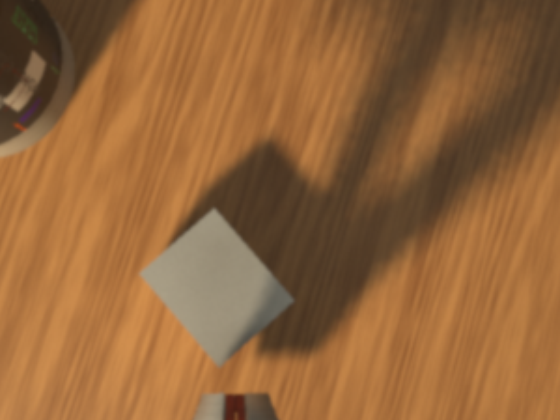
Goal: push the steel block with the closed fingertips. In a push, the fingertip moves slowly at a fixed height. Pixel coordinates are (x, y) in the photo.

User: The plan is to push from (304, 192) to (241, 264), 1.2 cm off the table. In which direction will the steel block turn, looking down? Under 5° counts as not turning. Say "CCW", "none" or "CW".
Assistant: none
